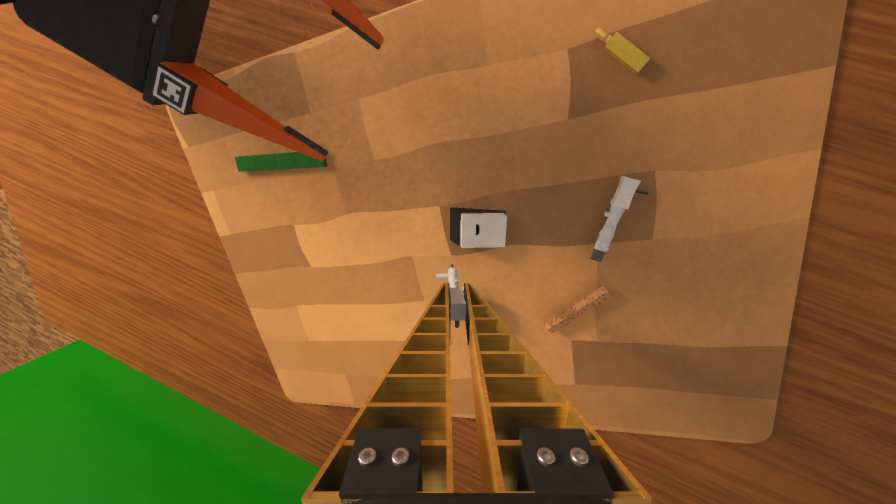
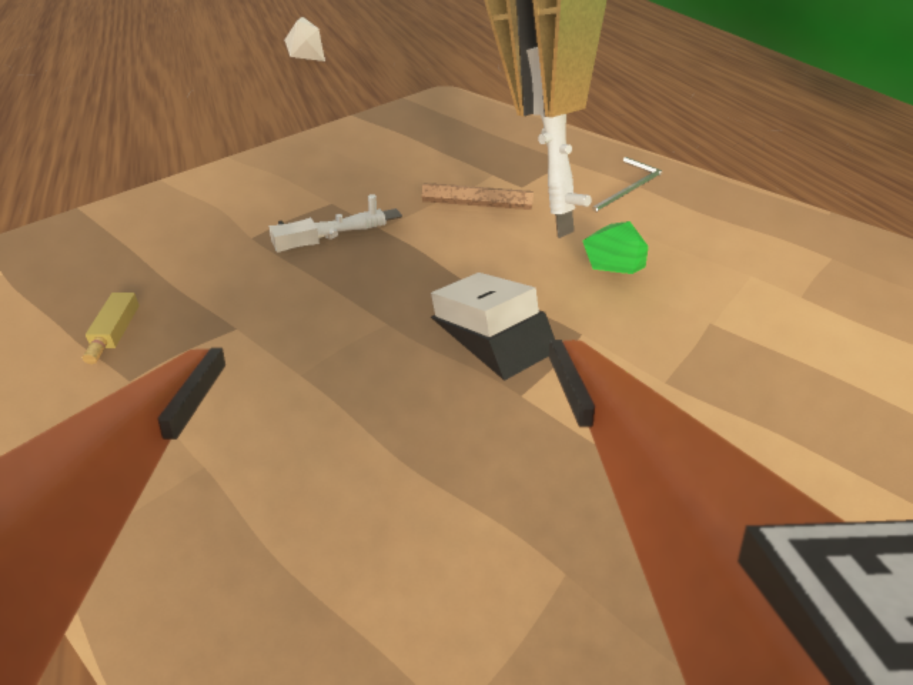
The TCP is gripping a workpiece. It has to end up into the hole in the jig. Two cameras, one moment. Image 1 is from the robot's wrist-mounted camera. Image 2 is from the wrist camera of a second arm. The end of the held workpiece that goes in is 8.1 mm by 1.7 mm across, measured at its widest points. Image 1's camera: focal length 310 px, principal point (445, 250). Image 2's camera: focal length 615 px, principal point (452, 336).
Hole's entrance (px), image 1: (477, 229)
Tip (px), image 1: (452, 268)
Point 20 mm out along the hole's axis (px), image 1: (482, 237)
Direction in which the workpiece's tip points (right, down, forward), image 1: [-0.03, -0.33, 0.94]
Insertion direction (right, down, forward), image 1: [-0.06, -0.35, 0.93]
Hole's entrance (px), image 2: (485, 294)
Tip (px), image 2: (565, 234)
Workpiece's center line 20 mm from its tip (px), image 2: (560, 179)
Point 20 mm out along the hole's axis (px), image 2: (478, 244)
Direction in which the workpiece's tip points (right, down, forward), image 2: [0.17, 0.88, 0.45]
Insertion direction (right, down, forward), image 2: [0.17, 0.89, 0.42]
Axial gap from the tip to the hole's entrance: 19.1 mm
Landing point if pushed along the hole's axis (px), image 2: (569, 283)
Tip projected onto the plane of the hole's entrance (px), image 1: (450, 258)
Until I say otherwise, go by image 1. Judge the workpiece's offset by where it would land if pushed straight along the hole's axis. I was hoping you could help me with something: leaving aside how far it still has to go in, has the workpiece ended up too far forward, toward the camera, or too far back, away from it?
back
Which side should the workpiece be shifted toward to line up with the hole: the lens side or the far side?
the lens side
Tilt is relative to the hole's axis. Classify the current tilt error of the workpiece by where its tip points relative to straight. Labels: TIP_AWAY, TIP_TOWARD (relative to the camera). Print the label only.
TIP_AWAY
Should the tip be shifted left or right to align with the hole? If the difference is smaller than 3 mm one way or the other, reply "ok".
Right
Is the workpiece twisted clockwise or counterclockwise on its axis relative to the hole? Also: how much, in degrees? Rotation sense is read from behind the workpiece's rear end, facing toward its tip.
0°
